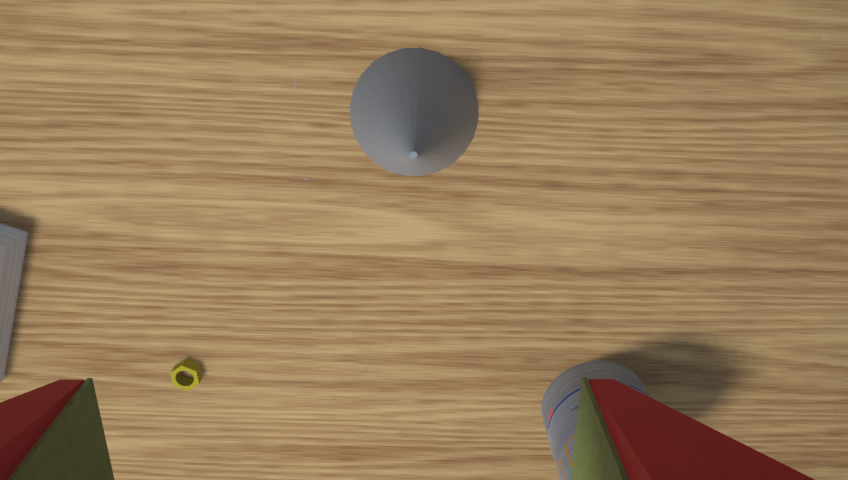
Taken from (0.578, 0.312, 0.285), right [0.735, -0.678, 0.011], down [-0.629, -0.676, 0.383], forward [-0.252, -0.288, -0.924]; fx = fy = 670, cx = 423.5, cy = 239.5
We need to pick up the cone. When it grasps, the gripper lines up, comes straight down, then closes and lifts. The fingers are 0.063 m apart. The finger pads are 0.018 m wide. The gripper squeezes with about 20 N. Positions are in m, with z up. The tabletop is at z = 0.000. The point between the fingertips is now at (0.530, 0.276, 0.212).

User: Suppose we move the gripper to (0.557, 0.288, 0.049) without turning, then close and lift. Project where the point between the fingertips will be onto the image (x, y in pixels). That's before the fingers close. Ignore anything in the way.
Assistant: (419, 62)

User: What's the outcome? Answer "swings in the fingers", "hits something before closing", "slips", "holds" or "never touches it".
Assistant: never touches it

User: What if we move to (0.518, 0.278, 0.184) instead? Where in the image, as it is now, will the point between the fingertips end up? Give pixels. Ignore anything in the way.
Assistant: (298, 363)

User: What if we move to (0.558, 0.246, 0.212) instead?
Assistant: (636, 448)

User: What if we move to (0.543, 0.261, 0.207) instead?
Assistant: (477, 422)
